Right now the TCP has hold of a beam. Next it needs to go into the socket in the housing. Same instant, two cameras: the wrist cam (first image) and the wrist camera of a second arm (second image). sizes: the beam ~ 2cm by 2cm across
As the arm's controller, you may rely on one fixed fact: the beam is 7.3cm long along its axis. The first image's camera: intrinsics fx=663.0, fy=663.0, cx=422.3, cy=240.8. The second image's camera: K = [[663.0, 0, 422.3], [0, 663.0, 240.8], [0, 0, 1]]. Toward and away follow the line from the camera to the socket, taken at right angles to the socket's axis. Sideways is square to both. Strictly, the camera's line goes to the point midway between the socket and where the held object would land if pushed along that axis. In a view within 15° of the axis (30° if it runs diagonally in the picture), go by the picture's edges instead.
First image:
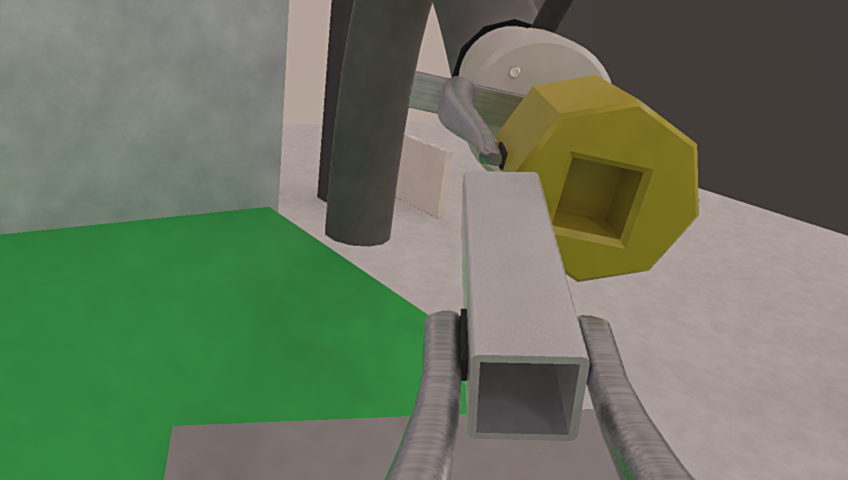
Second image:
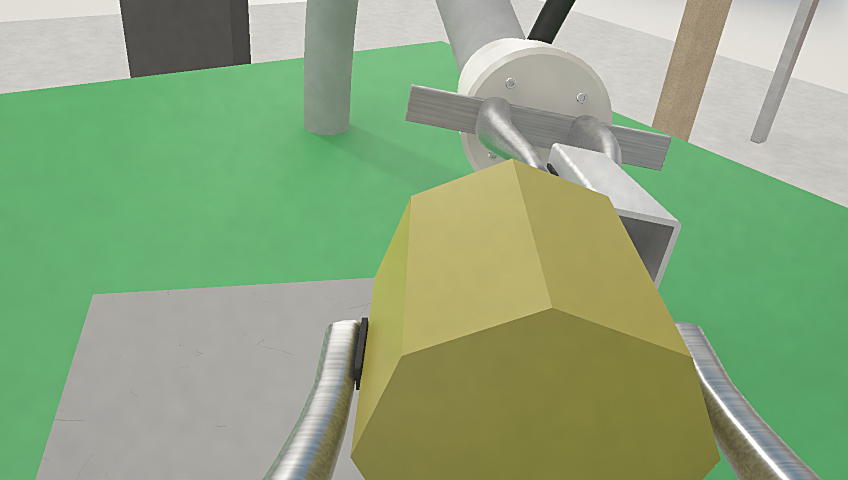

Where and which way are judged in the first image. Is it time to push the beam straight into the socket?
No. Tilt the beam's back end 6 degrees right and 7 degrees towards the camera, pivoting on its tip. Twist it 12 degrees clockwise, as seen from its back end. Move the beam 24.6 mm right and 20.1 mm away from the camera. Then guide it straight in.
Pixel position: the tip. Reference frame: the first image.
[499, 205]
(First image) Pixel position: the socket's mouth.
[598, 201]
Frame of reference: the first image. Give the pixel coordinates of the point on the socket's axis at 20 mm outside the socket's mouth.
[616, 224]
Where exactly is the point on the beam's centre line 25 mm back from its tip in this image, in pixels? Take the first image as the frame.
[505, 254]
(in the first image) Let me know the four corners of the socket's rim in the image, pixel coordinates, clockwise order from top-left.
[573, 158], [645, 174], [621, 242], [552, 227]
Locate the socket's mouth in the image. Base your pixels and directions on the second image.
[513, 281]
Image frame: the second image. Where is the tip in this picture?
[631, 251]
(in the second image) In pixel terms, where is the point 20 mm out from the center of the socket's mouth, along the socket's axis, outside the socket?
[505, 238]
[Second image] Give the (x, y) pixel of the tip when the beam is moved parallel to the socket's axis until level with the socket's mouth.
[651, 290]
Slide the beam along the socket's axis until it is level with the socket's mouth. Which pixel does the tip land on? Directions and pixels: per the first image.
[492, 186]
